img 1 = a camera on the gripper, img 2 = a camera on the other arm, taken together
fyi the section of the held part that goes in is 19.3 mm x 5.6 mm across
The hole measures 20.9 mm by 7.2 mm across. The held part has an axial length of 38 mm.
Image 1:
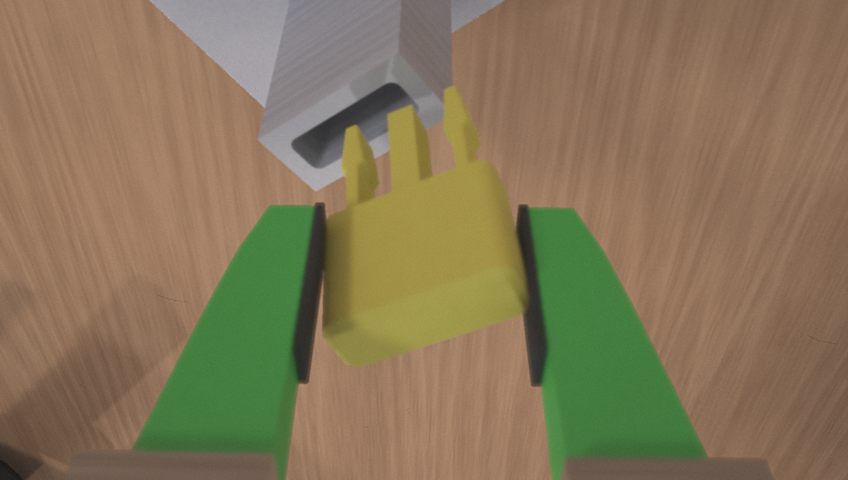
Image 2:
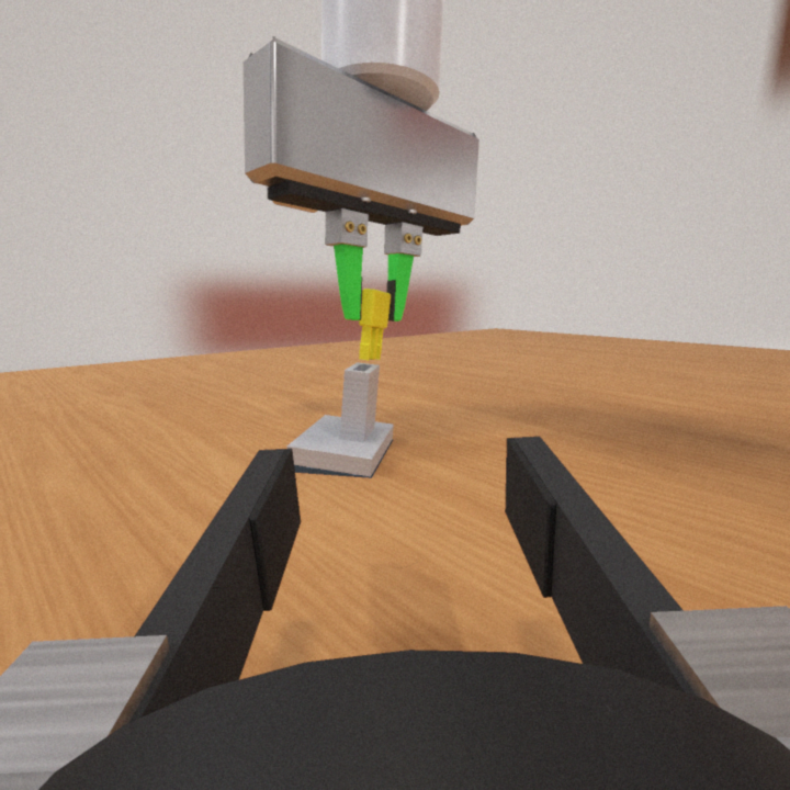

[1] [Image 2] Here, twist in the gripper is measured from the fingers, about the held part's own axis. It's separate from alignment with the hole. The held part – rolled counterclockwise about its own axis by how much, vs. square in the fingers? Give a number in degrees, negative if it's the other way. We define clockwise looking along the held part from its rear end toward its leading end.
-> 24

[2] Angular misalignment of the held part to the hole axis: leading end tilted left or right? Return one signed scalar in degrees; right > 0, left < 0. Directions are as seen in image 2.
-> -2

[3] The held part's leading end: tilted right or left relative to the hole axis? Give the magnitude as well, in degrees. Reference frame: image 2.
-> Left, 2 degrees

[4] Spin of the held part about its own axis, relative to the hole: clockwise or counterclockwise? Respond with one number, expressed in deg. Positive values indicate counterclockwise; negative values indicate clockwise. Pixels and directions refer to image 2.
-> -13

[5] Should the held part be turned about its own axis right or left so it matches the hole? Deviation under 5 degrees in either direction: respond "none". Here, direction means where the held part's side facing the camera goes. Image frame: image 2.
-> Right

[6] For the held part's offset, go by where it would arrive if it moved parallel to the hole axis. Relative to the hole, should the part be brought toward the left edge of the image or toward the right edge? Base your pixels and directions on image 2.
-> It should be brought toward the left edge.

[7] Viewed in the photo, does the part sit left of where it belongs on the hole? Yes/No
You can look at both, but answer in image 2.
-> No

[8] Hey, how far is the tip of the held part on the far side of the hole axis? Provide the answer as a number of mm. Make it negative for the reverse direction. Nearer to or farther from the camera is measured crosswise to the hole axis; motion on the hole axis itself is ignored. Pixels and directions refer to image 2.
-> 8.6

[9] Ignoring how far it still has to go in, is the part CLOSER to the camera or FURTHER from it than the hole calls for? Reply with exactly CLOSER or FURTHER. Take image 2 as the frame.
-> FURTHER

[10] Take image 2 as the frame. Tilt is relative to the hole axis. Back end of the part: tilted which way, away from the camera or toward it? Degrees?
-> Away from the camera, 5°

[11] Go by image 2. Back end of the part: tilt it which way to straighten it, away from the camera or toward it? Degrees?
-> Toward the camera, 5°
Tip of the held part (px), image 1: [407, 121]
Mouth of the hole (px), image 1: [353, 127]
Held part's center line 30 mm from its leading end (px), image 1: [421, 271]
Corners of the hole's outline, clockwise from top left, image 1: [286, 143], [393, 78], [423, 111], [317, 171]
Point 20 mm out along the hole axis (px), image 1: [343, 222]
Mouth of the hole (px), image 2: [362, 367]
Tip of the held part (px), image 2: [369, 359]
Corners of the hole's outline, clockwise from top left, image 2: [351, 369], [361, 363], [373, 365], [364, 371]
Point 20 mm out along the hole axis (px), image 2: [365, 331]
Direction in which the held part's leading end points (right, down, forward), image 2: [-0.11, 0.98, 0.14]
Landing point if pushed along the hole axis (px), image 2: [369, 365]
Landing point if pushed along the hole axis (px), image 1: [408, 106]
